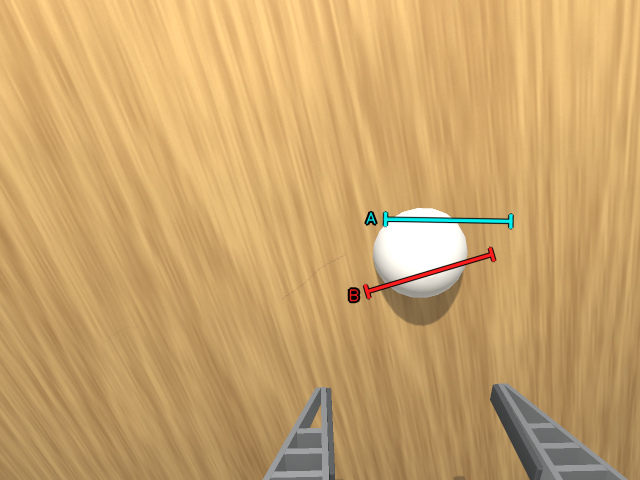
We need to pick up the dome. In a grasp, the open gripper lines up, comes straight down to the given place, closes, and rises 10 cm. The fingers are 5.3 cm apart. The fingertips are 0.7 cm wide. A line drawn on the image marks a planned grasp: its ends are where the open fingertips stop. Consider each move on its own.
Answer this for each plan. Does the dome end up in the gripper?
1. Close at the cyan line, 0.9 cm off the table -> No.
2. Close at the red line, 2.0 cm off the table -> No.
